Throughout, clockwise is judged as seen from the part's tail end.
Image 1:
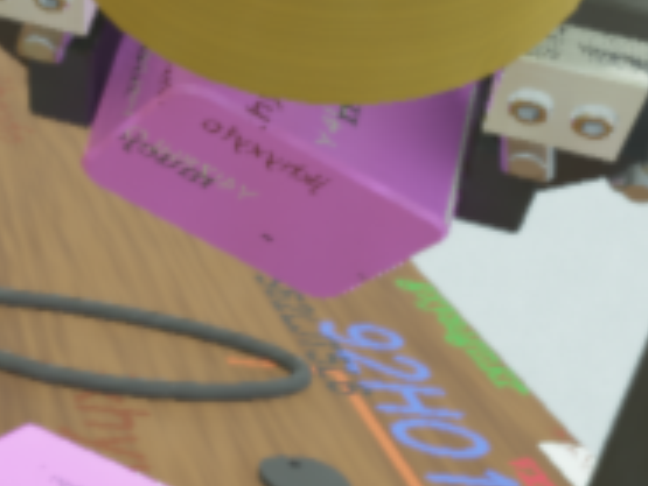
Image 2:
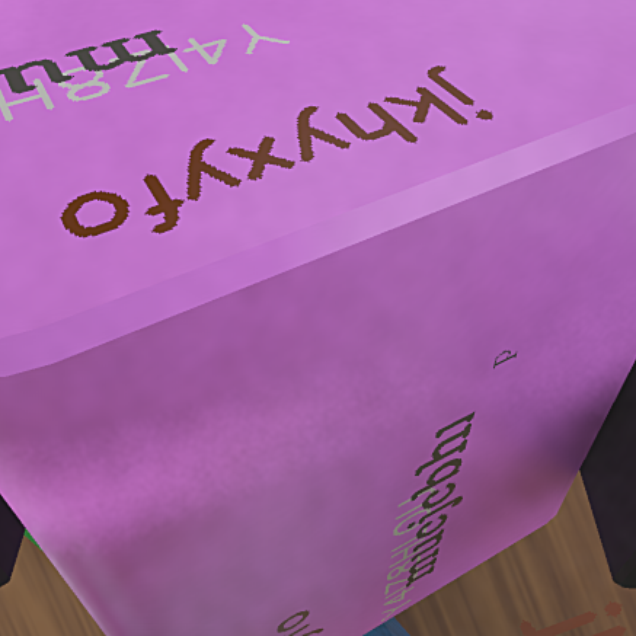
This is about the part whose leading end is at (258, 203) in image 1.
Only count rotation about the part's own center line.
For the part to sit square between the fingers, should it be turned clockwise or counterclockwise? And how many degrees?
29 degrees clockwise

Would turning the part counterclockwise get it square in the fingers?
no
